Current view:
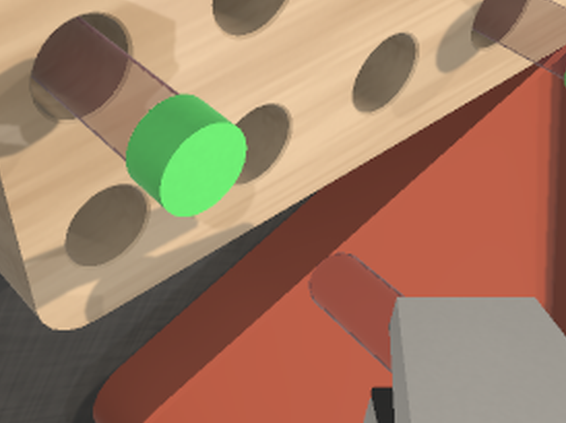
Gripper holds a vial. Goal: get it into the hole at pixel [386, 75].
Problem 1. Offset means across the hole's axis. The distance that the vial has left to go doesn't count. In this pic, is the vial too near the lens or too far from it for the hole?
Too near

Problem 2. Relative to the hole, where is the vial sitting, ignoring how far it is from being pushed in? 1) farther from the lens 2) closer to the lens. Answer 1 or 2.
2
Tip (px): (331,276)
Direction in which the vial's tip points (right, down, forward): [-0.42, -0.51, 0.75]

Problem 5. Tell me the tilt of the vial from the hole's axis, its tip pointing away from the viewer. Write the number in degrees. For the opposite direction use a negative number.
13.5

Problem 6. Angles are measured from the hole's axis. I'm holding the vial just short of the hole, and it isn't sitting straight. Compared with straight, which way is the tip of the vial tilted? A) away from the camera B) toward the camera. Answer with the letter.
A
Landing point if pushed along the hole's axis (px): (268,223)
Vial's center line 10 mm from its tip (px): (376,315)
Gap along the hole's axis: 13.4 mm
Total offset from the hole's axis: 26.2 mm
